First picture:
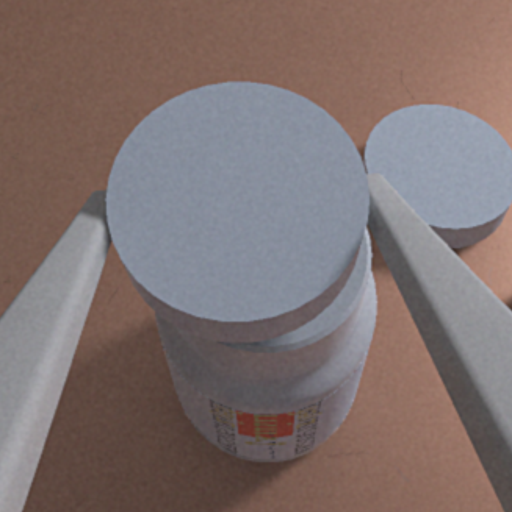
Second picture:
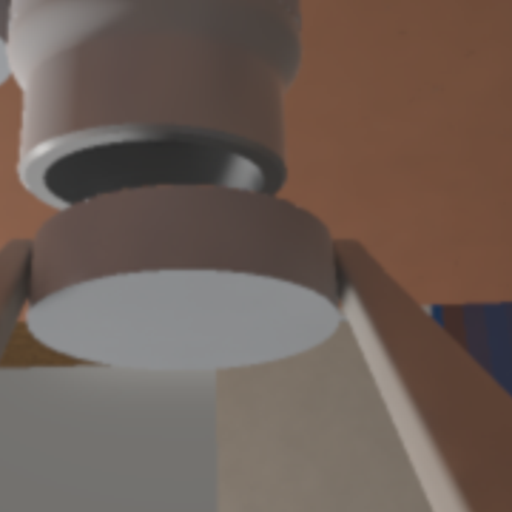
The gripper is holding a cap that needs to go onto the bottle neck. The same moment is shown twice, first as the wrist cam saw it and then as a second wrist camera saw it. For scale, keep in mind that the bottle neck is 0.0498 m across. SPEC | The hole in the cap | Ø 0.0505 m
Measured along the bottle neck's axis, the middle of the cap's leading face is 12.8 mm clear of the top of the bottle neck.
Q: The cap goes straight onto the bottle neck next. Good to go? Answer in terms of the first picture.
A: No. Swing the cap's tail end 6 degrees away from the viewer, pivoting on its leading end. Move the cap 5.4 mm to the right. Then slide it straight on.
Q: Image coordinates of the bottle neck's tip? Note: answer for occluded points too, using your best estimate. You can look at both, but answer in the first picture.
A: (263, 243)
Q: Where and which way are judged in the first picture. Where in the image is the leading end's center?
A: (239, 217)
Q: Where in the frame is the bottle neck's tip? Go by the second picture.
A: (153, 183)
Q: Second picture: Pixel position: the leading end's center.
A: (183, 249)
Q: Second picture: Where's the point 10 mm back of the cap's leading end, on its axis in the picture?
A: (183, 303)
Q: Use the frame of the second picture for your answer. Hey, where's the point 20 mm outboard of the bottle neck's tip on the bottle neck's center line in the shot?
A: (152, 289)
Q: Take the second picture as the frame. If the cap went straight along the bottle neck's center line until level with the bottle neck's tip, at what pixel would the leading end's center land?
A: (182, 183)
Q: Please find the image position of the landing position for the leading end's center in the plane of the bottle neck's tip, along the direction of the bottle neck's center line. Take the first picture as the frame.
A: (240, 245)
